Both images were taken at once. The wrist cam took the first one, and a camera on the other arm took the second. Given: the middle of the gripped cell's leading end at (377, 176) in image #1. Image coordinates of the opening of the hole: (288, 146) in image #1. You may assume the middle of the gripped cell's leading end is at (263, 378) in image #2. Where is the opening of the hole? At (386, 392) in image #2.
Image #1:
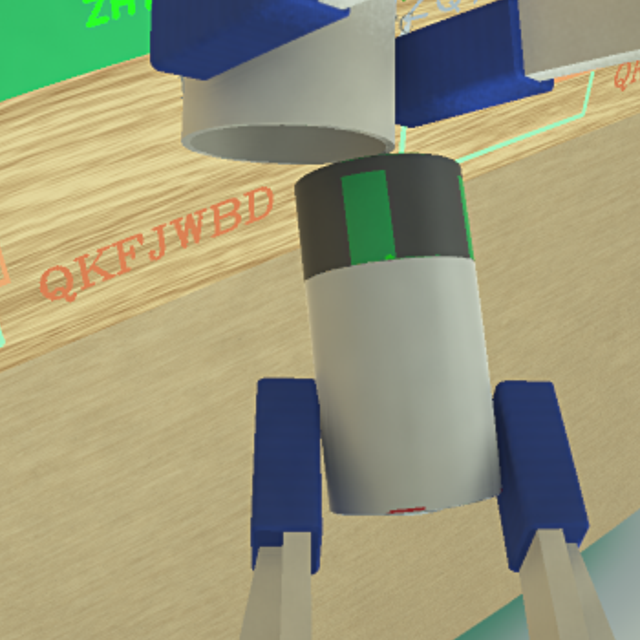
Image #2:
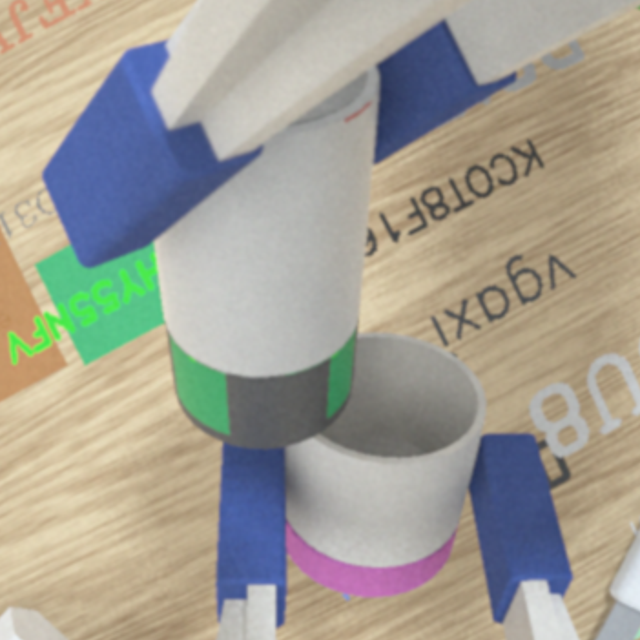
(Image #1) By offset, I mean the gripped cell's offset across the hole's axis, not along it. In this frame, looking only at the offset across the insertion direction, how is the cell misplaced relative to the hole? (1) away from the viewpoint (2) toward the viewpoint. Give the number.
1
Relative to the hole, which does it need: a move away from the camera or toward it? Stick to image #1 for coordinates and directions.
toward
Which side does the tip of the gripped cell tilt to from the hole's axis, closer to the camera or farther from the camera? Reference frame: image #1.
Farther
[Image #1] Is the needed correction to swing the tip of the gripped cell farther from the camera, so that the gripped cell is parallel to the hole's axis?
No
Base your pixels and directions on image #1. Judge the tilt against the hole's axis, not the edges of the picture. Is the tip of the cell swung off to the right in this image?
No.
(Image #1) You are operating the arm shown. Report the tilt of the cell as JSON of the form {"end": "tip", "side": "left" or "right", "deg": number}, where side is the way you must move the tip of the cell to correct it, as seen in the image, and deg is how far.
{"end": "tip", "side": "right", "deg": 7.6}
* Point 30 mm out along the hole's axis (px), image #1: (283, 360)
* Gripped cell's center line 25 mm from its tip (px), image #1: (397, 337)
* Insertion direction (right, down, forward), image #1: [0.02, -1.00, 0.02]
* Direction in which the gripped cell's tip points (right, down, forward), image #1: [-0.11, -0.99, 0.12]
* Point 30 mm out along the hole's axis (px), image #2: (409, 212)
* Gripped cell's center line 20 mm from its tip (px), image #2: (261, 276)
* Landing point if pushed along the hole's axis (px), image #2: (263, 389)
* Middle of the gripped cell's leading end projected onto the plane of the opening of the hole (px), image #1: (377, 163)
